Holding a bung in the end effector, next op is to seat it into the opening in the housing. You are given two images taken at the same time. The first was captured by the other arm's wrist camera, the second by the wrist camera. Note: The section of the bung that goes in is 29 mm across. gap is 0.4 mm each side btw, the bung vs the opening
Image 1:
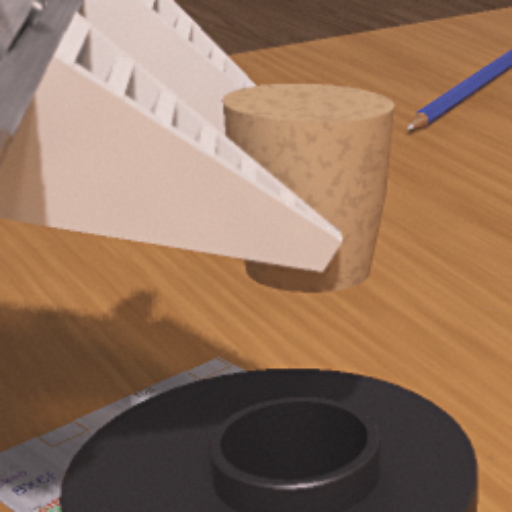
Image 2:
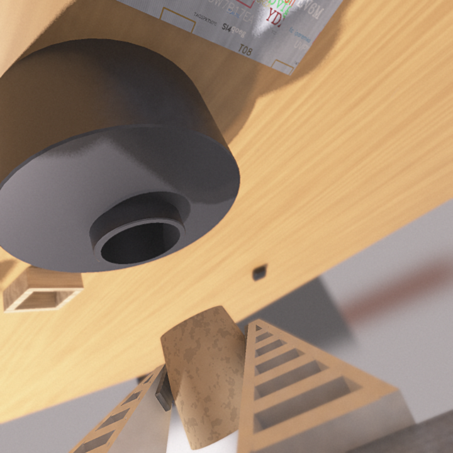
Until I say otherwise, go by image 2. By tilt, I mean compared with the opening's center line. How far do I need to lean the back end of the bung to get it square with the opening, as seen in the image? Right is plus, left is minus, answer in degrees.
-6°

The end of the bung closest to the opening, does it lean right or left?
It leans left.

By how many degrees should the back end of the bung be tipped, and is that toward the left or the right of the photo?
6°, toward the left.

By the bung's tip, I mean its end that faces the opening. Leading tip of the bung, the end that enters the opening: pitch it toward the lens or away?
Away

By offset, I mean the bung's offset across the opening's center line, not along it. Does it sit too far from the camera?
Yes.

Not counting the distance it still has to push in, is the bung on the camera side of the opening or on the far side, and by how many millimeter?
On the far side, 2.1 mm.

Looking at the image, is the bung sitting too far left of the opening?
No

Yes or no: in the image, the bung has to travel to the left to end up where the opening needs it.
Yes

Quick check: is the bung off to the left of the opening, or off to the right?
It's off to the right.
